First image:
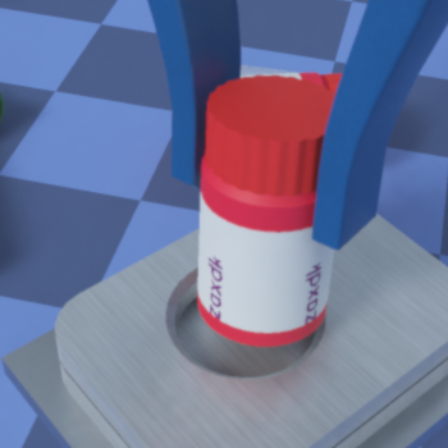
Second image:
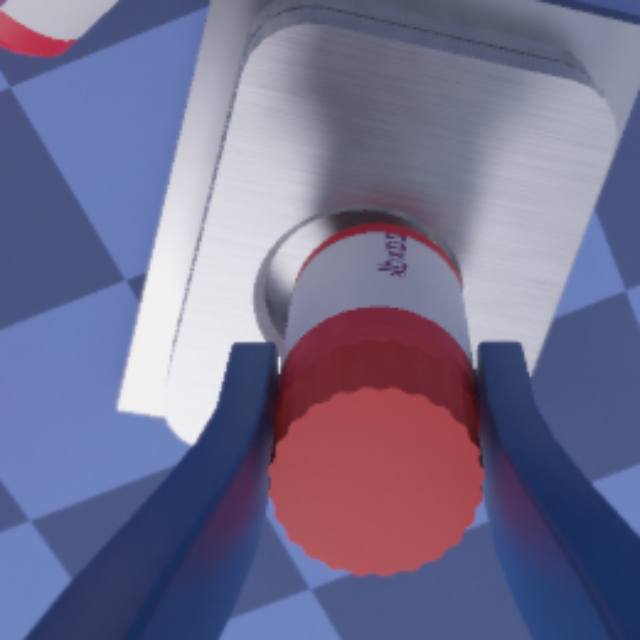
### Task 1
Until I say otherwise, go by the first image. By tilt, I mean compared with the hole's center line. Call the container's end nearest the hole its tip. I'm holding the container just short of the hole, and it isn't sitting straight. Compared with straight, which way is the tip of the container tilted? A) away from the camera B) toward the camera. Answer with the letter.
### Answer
B
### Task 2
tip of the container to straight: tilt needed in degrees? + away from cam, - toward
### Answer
+9°
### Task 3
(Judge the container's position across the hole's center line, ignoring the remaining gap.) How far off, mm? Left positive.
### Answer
-3.4 mm
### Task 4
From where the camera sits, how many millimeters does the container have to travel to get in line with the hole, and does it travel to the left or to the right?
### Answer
3.4 mm, to the left
